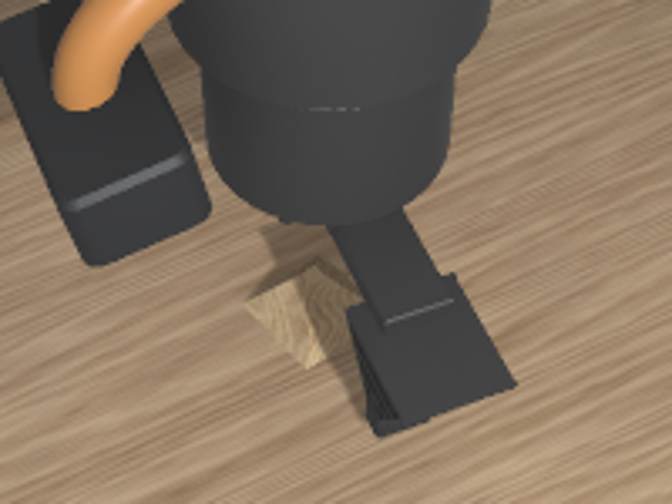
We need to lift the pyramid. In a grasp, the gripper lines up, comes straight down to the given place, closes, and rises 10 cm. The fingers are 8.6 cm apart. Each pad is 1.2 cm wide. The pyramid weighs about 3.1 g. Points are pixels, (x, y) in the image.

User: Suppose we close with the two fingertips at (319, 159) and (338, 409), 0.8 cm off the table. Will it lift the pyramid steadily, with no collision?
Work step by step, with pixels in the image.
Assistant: Way in: clear.
The fingers overlap it by 0.8 cm from their tips.
They meet a corner or a slope.
That's too steep for friction to hold.
Answer: No.
